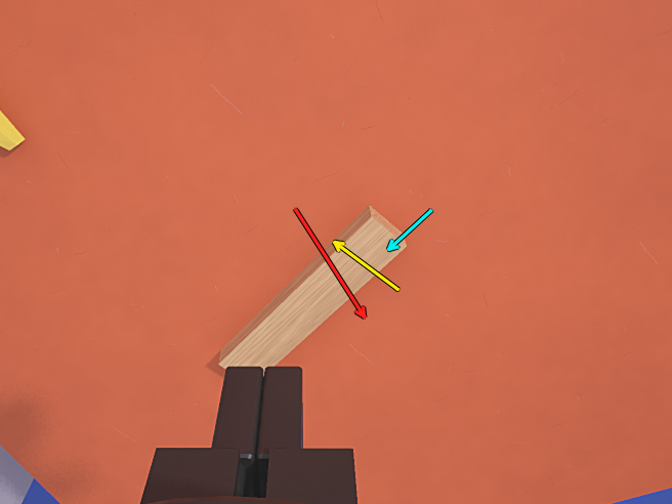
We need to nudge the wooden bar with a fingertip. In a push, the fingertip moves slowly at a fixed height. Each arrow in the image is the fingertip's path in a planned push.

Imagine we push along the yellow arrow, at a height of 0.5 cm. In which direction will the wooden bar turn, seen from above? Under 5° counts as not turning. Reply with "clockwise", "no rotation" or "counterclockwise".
counterclockwise
